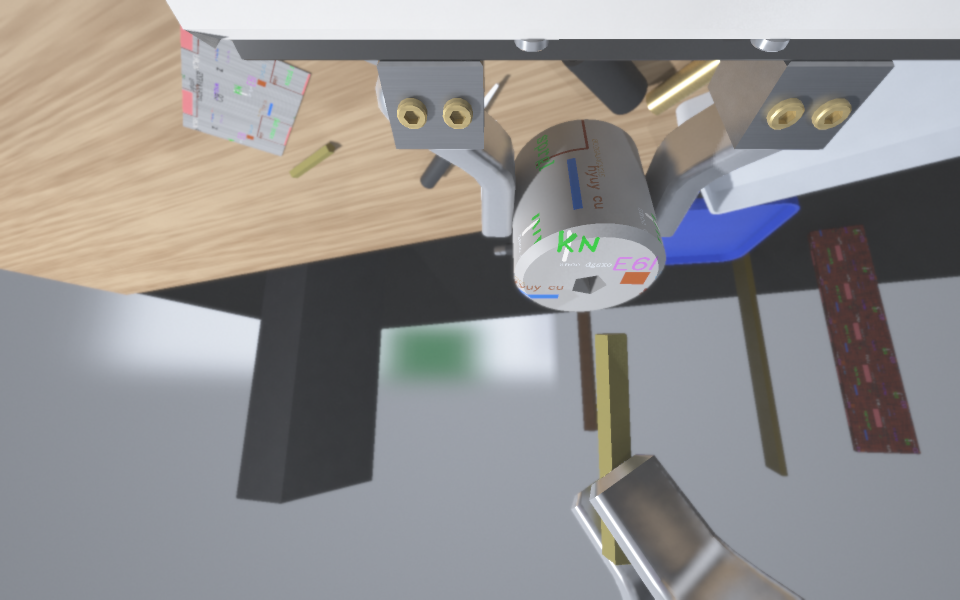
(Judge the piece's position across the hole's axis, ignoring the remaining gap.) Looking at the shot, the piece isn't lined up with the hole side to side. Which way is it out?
Right
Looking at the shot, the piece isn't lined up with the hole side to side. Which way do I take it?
Left
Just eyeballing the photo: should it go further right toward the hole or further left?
It should go further left.
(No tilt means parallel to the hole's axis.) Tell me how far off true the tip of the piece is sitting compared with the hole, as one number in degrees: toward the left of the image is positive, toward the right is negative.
-7°
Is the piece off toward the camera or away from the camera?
away from the camera
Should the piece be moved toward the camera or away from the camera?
toward the camera
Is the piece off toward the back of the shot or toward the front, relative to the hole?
Toward the back
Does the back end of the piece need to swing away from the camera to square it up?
No
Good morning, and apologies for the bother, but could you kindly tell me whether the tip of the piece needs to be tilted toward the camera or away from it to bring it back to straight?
Away
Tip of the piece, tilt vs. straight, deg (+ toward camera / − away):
28°
